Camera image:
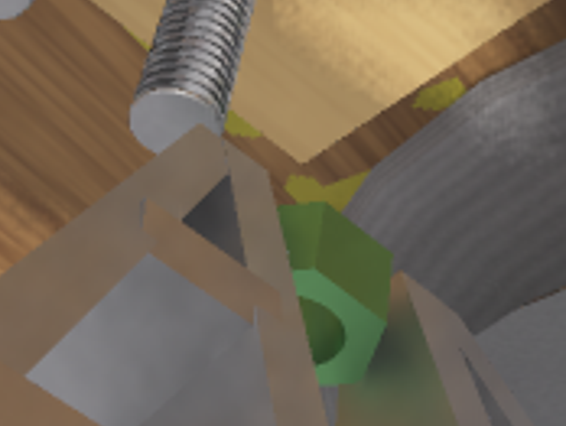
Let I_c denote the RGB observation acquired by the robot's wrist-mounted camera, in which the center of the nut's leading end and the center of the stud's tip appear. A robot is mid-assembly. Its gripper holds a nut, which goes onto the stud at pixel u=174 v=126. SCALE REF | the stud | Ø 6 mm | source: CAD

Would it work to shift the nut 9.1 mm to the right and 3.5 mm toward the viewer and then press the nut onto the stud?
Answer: No. That move goes the wrong way. Shift the nut 9.1 mm to the left and 3.5 mm toward the viewer. Then slide it straight on.
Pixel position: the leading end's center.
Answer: (302, 259)
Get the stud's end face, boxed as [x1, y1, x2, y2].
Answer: [127, 90, 221, 161]
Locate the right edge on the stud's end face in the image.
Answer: (221, 137)
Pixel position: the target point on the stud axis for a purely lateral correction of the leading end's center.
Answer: (157, 185)
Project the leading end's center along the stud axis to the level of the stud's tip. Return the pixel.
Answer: (311, 198)
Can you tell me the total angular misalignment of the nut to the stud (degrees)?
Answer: 0°
